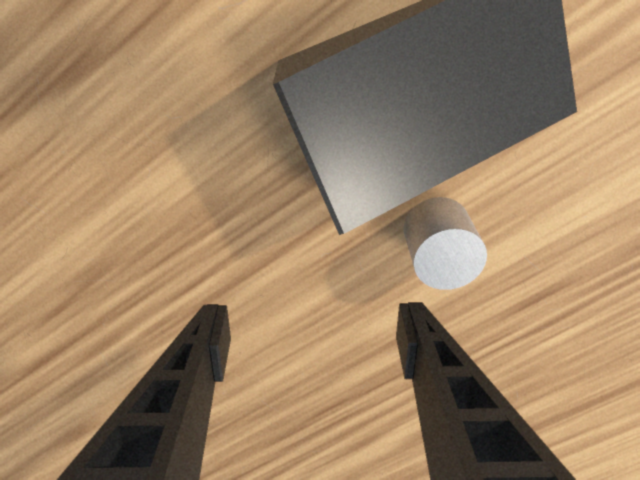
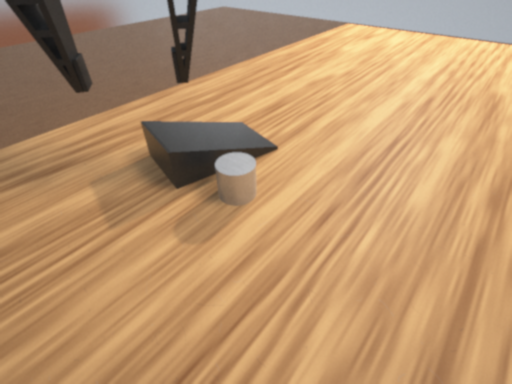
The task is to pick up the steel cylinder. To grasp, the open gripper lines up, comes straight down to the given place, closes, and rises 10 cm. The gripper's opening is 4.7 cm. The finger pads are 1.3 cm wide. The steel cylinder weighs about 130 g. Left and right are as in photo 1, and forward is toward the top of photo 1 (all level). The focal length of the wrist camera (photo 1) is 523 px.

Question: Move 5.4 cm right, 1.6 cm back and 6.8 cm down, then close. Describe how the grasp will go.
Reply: It's held firmly, and lifts cleanly.

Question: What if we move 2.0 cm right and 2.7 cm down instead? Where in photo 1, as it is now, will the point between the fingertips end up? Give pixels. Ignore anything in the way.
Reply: (373, 265)

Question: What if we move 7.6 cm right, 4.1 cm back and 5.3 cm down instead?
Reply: (499, 311)

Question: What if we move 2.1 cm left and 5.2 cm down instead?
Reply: (254, 228)

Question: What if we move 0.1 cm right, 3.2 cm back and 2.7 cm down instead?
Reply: (315, 339)
